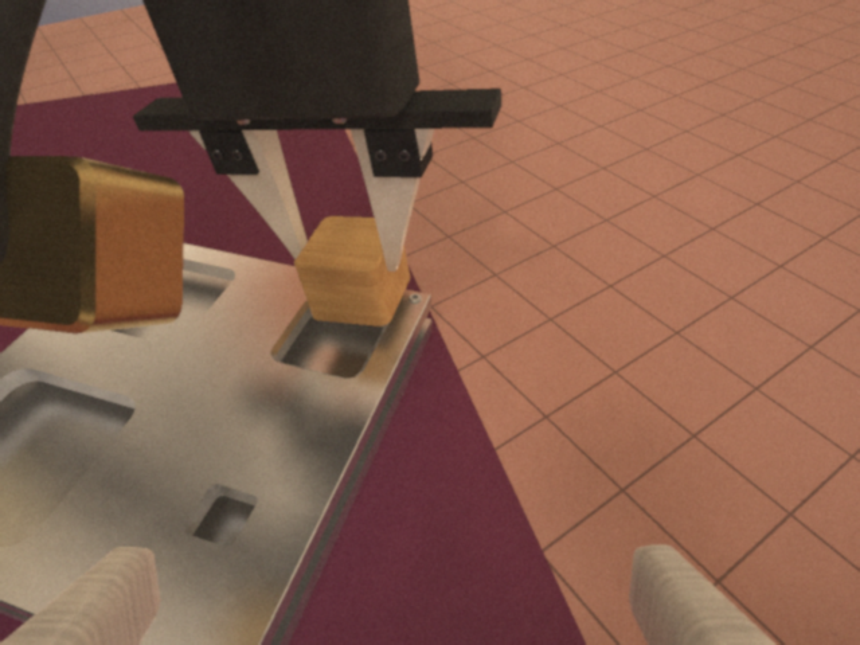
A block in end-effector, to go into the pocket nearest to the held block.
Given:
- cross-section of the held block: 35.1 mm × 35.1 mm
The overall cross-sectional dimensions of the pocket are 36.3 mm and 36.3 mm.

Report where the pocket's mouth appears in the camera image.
x=331, y=335
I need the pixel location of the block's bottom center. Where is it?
x=362, y=297
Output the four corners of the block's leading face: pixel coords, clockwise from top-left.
x=341, y=271, x=410, y=275, x=387, y=326, x=312, y=319
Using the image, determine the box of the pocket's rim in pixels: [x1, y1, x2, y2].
[271, 298, 388, 377]
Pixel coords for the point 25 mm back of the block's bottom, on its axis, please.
x=350, y=249
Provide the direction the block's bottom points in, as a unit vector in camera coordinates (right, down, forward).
[0.13, 0.73, 0.67]
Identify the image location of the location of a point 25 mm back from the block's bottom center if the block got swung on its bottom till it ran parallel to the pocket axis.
x=356, y=250
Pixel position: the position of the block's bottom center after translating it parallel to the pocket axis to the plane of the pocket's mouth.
x=363, y=304
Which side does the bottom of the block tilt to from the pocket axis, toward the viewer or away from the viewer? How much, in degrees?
Toward, 4 degrees
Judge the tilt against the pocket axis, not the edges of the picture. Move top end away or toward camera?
toward
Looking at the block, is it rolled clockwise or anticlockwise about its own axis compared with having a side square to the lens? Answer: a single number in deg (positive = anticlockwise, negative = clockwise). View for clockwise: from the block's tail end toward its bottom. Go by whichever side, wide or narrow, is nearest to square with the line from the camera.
-30
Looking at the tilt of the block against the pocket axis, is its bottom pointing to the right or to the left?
Right
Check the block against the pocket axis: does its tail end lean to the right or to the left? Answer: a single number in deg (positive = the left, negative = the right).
+6
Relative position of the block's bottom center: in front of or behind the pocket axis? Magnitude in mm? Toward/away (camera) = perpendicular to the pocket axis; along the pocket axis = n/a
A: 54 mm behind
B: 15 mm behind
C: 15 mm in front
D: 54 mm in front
B
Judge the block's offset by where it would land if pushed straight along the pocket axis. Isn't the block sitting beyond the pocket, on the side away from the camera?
Yes
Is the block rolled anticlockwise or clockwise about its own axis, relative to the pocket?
Anticlockwise
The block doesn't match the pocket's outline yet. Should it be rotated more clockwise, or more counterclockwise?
It should be rotated more clockwise.
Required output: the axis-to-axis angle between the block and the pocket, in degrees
7 degrees
